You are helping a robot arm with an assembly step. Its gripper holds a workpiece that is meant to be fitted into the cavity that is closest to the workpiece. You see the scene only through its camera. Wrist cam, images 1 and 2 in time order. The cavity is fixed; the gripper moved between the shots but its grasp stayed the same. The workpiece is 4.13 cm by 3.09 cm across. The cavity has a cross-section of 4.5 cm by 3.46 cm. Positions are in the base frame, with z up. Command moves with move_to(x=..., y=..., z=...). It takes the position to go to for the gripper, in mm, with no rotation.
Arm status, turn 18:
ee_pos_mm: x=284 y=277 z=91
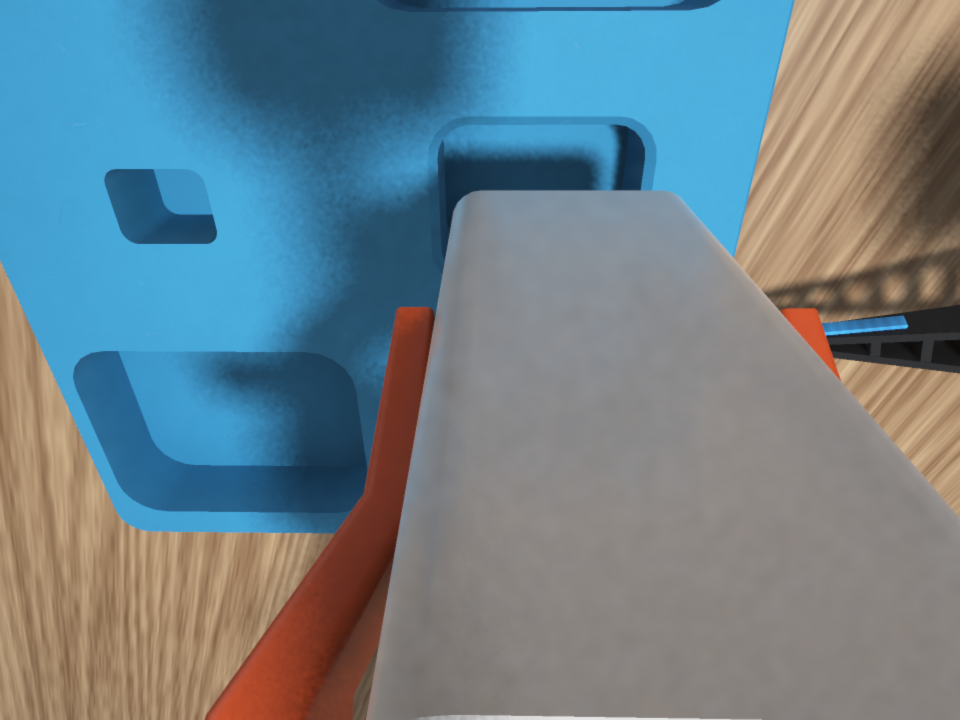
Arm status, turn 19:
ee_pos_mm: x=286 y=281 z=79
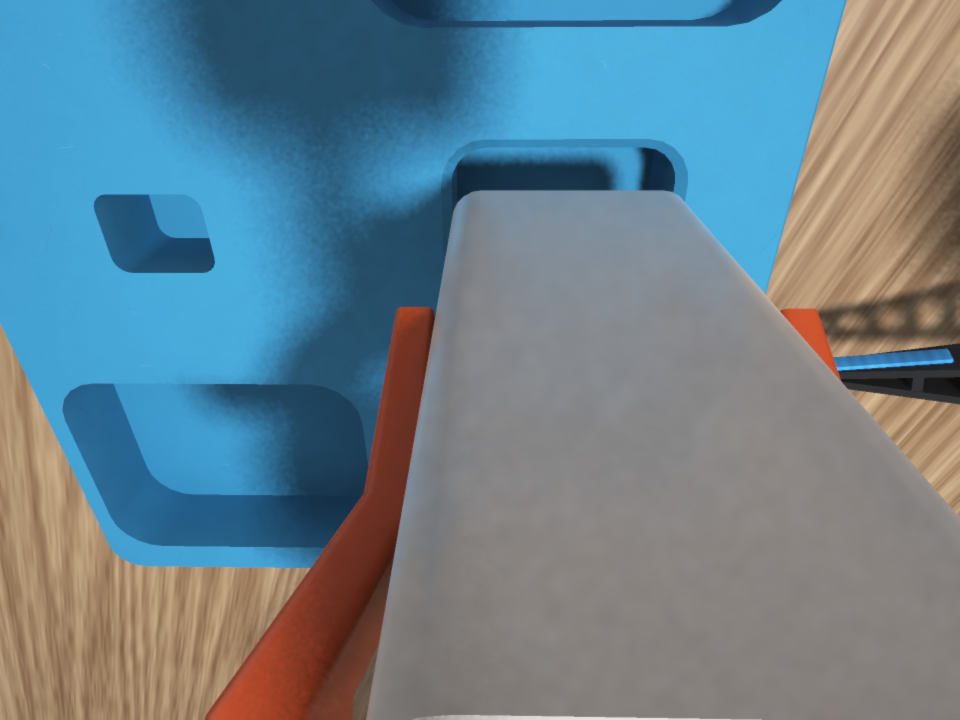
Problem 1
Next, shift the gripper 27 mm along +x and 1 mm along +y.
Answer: move_to(x=313, y=282, z=79)
